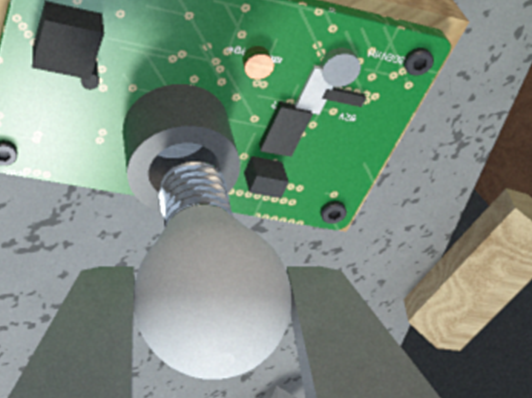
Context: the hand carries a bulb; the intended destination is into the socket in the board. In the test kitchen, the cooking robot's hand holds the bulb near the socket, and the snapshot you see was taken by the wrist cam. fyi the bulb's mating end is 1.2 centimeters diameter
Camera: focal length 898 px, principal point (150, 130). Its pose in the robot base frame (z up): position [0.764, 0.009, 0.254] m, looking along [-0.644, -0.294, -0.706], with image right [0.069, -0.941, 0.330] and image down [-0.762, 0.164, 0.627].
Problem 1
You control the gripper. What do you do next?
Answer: Move the bulb 1.0 mm left and 1.4 mm to the near side. Then slide it straight in.
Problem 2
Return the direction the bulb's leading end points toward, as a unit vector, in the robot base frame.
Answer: [-0.05, -0.26, -0.96]
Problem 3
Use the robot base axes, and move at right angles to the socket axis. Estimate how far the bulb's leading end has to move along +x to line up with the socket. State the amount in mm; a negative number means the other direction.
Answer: 1.2
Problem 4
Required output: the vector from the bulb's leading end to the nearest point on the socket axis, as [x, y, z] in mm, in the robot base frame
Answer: [1.2, 1.2, -0.4]
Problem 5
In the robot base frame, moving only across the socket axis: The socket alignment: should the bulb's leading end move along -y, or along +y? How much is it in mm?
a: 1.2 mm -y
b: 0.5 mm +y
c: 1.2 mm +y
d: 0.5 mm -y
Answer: c
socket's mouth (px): (183, 171)
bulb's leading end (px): (192, 184)
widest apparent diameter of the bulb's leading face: 65 px
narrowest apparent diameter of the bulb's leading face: 48 px
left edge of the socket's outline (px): (148, 178)
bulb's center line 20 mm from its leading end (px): (206, 266)
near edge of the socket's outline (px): (178, 144)
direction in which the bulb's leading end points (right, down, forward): [-0.08, -0.61, 0.79]
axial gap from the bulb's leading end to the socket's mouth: 2.3 mm
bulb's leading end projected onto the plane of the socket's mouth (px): (190, 176)
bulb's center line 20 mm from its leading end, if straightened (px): (208, 266)
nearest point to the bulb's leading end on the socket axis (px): (185, 180)
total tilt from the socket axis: 1°
